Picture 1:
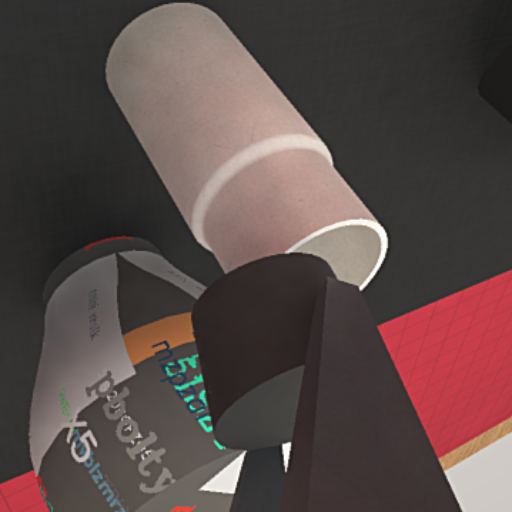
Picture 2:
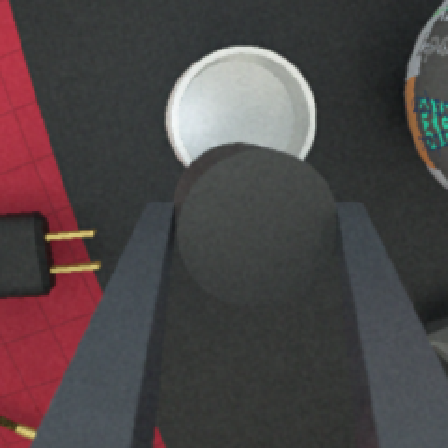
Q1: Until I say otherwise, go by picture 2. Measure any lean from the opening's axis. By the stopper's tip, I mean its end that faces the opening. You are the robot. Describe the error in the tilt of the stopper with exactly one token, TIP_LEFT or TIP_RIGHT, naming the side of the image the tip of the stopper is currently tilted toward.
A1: TIP_LEFT
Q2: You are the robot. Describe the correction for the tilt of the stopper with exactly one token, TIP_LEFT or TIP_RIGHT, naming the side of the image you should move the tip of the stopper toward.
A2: TIP_RIGHT
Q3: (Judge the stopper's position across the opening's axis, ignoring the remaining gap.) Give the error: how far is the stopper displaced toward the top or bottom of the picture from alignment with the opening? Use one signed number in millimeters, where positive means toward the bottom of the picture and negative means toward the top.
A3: +20.7 mm
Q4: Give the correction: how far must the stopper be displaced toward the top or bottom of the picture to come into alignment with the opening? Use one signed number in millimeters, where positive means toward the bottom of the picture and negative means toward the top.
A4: -20.7 mm
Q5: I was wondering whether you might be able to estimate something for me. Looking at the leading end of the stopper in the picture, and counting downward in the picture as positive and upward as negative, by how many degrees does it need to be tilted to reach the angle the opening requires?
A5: +7°
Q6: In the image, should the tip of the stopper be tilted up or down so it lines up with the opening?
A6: down
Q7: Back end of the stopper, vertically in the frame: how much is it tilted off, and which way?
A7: 7°, down
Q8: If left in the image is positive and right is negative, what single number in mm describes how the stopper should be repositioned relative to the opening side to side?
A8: -2.5 mm
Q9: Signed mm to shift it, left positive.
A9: -2.5 mm
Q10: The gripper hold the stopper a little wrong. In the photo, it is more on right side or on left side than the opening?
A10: Left side
